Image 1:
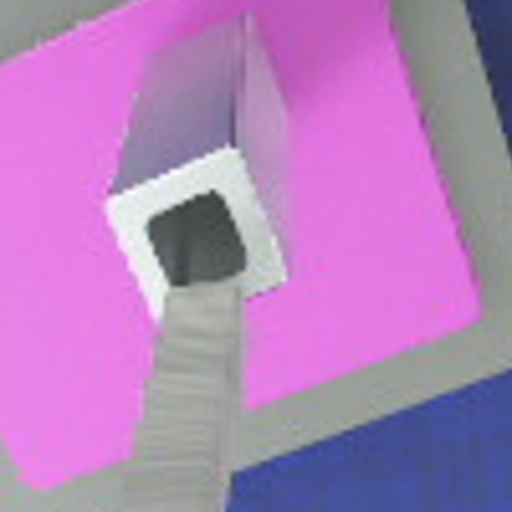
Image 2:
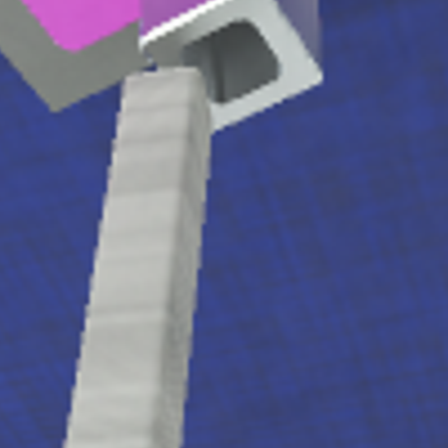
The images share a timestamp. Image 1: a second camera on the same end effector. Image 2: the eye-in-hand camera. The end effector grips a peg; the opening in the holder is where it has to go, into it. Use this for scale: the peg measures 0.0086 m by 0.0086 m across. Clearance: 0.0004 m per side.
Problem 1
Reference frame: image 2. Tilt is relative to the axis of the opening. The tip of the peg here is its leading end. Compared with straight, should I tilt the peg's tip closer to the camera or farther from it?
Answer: Closer to the camera.
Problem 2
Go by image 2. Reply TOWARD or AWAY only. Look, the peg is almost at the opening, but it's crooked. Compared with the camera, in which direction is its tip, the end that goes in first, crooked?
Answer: AWAY
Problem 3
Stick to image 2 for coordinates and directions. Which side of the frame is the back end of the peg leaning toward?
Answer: Left
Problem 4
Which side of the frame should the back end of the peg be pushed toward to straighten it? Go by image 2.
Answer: Right
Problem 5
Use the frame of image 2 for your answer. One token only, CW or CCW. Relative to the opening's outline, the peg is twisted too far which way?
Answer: CW
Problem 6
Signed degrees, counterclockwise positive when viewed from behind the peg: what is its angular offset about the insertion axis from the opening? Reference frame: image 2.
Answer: -19
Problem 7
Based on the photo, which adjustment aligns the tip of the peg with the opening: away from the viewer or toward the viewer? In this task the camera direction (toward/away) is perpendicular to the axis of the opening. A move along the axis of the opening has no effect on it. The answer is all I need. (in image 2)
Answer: toward
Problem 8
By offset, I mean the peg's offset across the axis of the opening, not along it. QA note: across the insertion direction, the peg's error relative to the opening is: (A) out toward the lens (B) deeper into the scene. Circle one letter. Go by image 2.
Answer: B
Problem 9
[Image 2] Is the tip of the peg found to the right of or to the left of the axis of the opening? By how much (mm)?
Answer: 6.8 mm left
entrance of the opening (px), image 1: (197, 244)
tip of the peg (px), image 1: (207, 323)
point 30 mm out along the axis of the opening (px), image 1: (181, 361)
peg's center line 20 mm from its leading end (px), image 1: (190, 414)
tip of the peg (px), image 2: (169, 102)
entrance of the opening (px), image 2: (231, 63)
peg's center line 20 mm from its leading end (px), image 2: (152, 227)
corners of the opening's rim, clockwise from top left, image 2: (173, 51), (248, 14), (288, 74), (216, 109)
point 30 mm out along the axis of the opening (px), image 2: (232, 261)
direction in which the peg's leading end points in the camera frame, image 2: [0.10, -0.80, 0.60]
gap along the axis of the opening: 4.0 mm
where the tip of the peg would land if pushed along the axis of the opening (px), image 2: (169, 79)
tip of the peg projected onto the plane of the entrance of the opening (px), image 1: (208, 309)
